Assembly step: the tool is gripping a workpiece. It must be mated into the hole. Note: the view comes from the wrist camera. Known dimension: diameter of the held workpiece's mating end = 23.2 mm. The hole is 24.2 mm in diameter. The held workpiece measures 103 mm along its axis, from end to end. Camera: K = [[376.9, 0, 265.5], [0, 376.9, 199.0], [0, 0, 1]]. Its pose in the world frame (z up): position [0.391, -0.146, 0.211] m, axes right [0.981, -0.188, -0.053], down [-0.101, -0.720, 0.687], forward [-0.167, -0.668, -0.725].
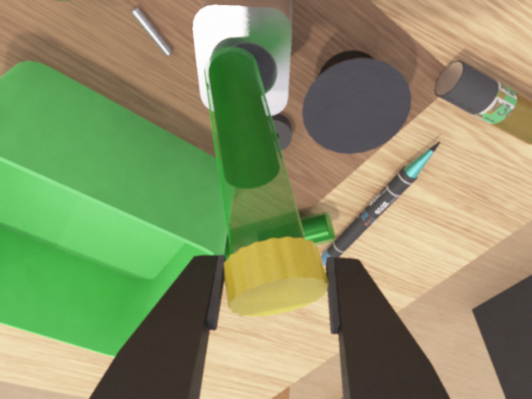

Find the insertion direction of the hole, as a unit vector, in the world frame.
[0.00, 0.00, -1.00]

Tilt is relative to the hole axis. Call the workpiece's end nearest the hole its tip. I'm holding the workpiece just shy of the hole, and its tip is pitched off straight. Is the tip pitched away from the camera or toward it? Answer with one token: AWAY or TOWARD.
TOWARD

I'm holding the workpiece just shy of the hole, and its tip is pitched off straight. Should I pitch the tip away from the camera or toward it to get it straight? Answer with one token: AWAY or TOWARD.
AWAY

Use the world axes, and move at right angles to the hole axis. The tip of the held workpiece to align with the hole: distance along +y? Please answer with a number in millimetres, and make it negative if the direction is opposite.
-3.8

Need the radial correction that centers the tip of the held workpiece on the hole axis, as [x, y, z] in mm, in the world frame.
[6.5, -3.8, 0.0]

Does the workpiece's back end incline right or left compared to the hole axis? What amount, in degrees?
Right, 17 degrees

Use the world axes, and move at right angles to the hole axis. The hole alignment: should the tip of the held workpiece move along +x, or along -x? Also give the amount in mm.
+x, 6.5 mm
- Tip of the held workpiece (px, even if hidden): (230, 69)
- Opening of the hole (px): (248, 71)
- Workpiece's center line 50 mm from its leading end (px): (249, 157)
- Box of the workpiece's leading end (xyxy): [206, 47, 254, 89]
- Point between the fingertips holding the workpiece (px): (275, 260)
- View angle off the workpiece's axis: 37 degrees
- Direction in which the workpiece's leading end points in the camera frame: [-0.19, -0.82, 0.55]
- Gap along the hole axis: 3.5 mm
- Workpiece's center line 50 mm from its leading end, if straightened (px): (212, 134)
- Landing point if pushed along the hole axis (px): (231, 66)
